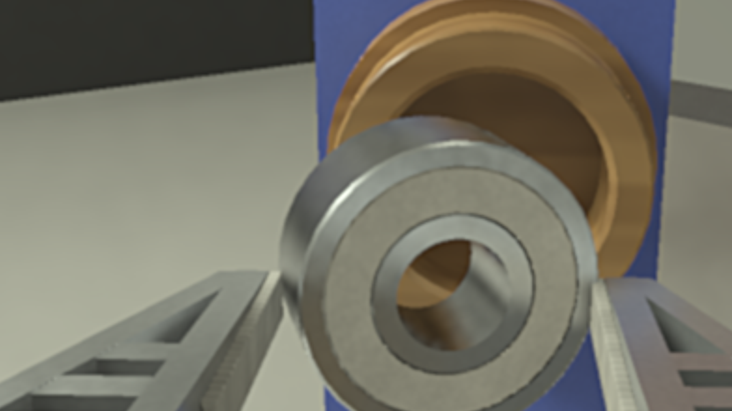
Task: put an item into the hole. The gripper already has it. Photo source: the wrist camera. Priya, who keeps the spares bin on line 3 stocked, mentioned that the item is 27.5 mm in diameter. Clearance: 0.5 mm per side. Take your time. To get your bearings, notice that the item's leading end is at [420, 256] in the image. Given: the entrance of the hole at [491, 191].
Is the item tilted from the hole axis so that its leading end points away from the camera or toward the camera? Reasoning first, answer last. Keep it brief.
Leading end at [420, 256]
10 mm back along its center line: [447, 287]
If it were straight, that would be at [414, 292]
The difference has a component of 5.4 px toward the camera
At about 10.49 px/mm, that's 5.4 / 10.49 = 0.5 mm
Its back end leans asin(0.5 / 10) = 3° that way, so its leading end points away from the camera
So: Away
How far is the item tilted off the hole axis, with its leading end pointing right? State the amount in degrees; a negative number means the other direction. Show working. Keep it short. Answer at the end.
Leading end at [420, 256]
10 mm back along its center line: [447, 287]
If it were straight, that would be at [414, 292]
The difference has a component of 33.0 px right
At about 11.19 px/mm, that's 33.0 / 11.19 = 2.9 mm
Its back end leans asin(2.9 / 10) = 17° that way, so its leading end points left
So: -17
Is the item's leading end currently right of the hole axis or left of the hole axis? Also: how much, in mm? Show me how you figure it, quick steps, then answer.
Leading end at [420, 256], hole at [491, 191]
Gap along the axis ≈ 28.8 mm
Pushed straight in, it lands at [434, 179]
Its miss has a component of 58.6 px left
Scale that way ≈ 8.33 px/mm
Offset = 58.6 / 8.33 = 7.0 mm
So: Left, 7.0 mm
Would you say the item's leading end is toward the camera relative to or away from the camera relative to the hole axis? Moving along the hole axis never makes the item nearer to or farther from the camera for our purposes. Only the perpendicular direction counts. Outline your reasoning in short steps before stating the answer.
Leading end at [420, 256], hole at [491, 191]
Gap along the axis ≈ 28.8 mm
Pushed straight in, it lands at [434, 179]
Its miss has a component of 6.4 px toward the camera
Scale that way ≈ 8.04 px/mm
Offset = 6.4 / 8.04 = 0.8 mm
So: Toward
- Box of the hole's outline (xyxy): [374, 74, 609, 300]
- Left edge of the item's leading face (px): [278, 255]
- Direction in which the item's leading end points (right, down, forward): [-0.30, -0.28, 0.91]
